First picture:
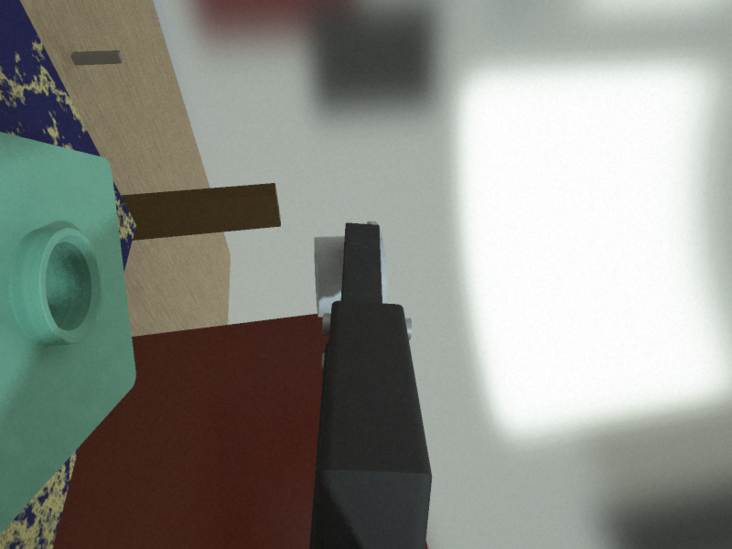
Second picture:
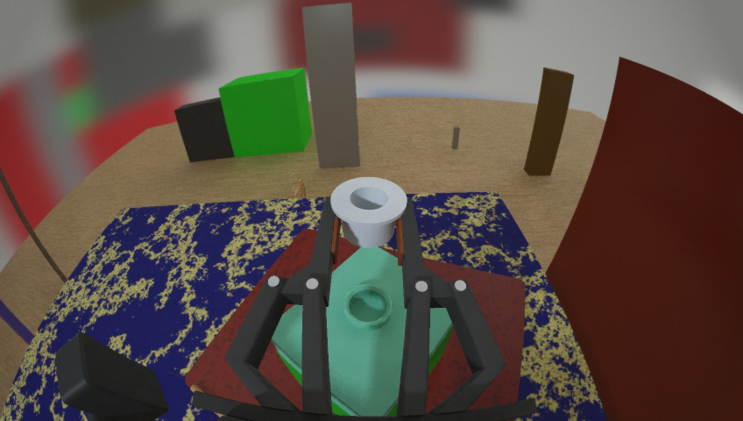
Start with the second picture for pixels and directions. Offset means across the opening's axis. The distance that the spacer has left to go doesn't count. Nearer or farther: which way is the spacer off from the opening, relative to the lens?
Nearer

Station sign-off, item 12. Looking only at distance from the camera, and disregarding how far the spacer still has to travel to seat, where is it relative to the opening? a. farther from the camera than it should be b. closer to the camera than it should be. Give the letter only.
b

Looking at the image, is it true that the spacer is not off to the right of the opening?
Yes

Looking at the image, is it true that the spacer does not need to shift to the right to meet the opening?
No
